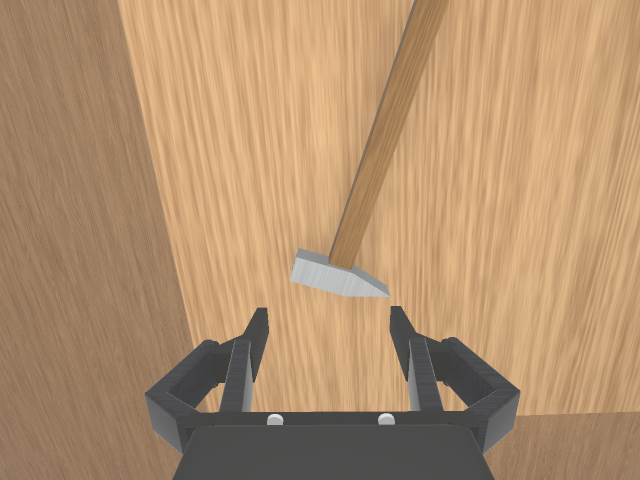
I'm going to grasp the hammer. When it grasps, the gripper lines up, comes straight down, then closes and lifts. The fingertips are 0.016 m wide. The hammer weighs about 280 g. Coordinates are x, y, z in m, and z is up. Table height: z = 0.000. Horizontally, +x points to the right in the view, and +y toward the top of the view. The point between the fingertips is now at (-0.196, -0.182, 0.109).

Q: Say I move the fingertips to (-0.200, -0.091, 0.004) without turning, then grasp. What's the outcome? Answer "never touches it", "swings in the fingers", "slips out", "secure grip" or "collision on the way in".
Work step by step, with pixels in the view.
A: Open fingertips: (279, 140) and (366, 138)
Their height above the table: 0.004 m
Way in: a finger hits the hammer at (376, 127).
Answer: collision on the way in
